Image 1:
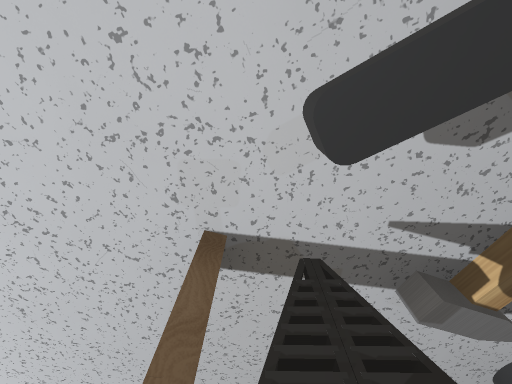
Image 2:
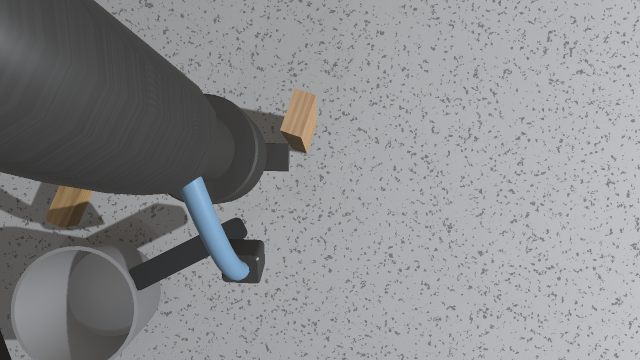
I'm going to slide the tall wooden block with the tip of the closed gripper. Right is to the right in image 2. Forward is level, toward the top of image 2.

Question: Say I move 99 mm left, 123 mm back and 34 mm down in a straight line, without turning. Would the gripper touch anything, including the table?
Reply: Yes
